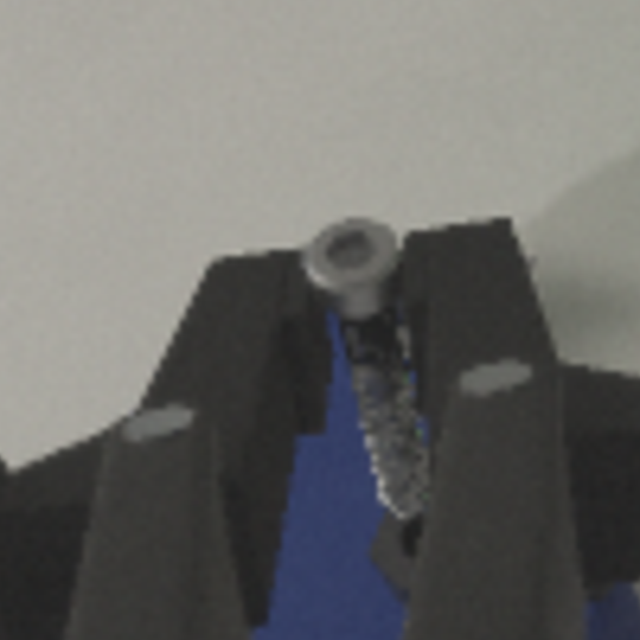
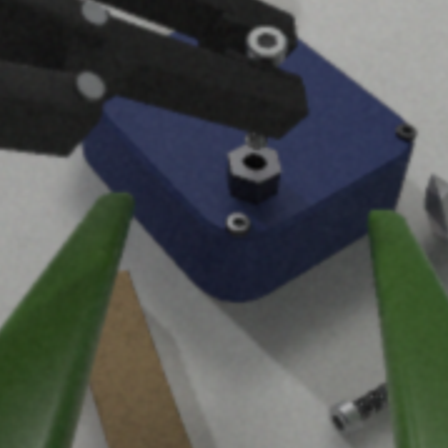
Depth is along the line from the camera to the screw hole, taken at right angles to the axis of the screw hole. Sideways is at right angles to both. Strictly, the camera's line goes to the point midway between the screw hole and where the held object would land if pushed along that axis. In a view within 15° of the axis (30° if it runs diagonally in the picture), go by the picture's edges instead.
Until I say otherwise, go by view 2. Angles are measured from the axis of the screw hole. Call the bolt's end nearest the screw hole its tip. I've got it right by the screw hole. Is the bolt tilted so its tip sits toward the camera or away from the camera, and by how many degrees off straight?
Tip away from the camera, 12.9°
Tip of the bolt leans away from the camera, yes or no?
Yes
